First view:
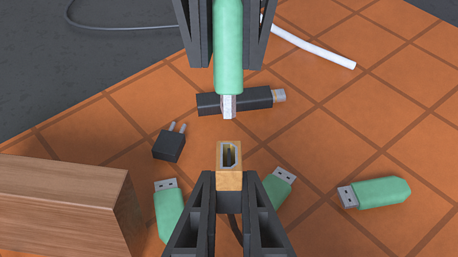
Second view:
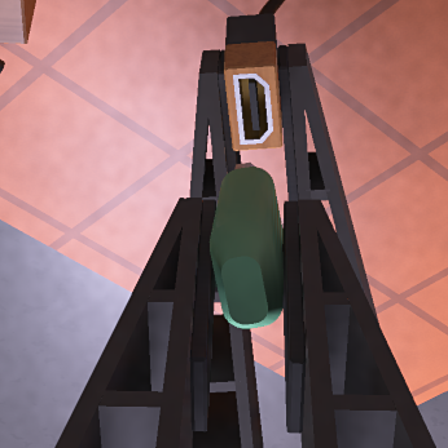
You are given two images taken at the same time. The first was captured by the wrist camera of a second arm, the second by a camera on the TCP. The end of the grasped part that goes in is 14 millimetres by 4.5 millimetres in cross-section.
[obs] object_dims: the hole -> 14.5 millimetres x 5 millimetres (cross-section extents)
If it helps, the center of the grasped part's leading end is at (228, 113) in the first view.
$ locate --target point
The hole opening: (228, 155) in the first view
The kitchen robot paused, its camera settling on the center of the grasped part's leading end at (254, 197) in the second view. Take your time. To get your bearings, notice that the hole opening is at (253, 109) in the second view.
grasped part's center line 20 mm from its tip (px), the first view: (227, 58)
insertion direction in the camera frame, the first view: [0.00, 0.81, 0.59]
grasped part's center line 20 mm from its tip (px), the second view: (250, 235)
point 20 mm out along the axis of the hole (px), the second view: (253, 163)
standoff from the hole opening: 2.37 cm
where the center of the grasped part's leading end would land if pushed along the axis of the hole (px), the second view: (254, 130)
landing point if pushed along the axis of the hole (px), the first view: (228, 163)
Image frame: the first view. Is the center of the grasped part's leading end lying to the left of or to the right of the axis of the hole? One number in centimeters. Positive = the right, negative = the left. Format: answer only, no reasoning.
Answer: -0.03
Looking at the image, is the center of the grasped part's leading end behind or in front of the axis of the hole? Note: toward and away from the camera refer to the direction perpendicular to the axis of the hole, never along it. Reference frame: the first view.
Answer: in front
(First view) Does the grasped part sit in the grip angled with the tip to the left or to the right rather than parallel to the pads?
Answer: right
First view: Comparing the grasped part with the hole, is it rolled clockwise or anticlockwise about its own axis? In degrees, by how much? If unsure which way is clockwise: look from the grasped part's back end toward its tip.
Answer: 6° anticlockwise
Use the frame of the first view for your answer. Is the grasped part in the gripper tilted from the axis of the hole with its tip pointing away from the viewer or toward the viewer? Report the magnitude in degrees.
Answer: 17° toward
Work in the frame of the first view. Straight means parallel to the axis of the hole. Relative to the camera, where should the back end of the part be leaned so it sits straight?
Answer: Toward the camera
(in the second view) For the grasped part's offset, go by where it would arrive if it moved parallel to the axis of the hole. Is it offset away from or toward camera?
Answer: Away
